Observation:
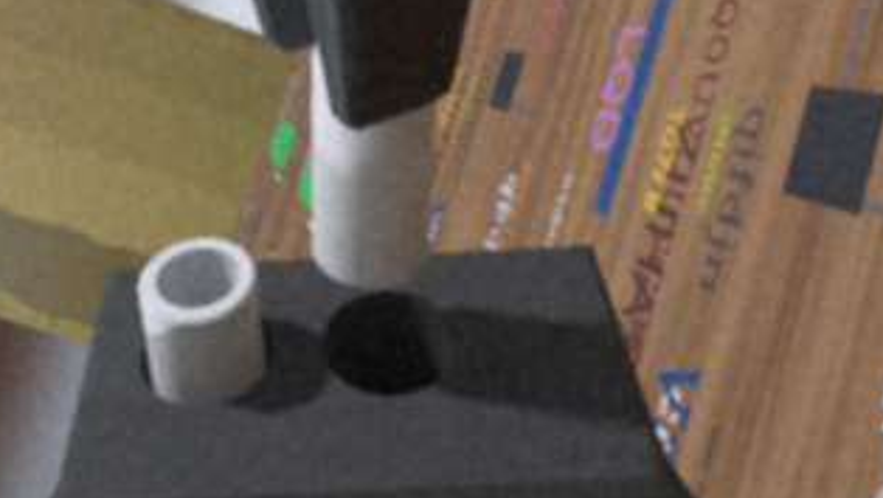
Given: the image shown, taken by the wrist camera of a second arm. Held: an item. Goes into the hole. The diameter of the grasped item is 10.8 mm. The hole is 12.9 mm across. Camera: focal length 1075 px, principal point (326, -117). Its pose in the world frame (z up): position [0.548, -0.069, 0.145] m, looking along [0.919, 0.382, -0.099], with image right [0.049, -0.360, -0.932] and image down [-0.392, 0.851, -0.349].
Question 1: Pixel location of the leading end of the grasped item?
(370, 247)
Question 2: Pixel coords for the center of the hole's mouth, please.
(388, 340)
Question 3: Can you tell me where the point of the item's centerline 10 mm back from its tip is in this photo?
(373, 156)
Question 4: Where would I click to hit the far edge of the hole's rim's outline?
(386, 291)
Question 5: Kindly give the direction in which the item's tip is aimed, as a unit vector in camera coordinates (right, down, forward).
[-0.01, 0.93, 0.36]
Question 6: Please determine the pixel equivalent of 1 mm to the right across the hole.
10.4
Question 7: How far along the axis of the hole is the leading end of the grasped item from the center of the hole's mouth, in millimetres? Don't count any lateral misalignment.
10.5 mm
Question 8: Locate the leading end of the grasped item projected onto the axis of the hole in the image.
(385, 254)
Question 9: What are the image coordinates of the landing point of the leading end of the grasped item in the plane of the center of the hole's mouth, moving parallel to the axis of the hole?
(374, 332)
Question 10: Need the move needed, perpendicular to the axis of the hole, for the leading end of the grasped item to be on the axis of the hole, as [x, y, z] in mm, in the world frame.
[-1.0, -0.6, -1.3]
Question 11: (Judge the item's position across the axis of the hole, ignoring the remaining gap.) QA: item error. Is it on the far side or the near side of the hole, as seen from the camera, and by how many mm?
Far side, 1.0 mm
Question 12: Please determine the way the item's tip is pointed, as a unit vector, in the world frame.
[-0.03, 0.94, -0.35]
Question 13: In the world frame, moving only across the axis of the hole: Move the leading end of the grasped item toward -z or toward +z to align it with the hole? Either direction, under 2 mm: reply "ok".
ok
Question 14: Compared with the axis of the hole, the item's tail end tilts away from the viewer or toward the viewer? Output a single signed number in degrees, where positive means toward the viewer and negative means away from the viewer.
-2
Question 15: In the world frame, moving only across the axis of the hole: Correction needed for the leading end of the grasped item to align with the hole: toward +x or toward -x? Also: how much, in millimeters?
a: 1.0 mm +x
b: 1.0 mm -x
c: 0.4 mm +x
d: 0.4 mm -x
b
